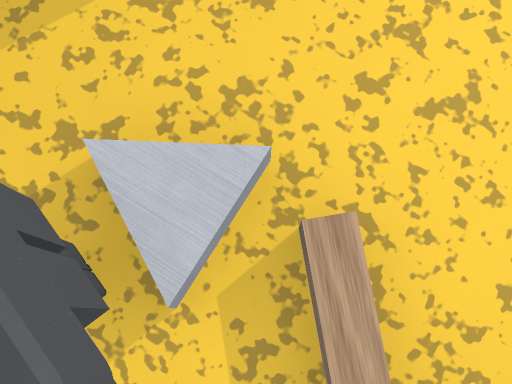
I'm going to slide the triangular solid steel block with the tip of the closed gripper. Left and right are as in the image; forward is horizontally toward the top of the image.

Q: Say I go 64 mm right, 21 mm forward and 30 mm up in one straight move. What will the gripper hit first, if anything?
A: The triangular solid steel block
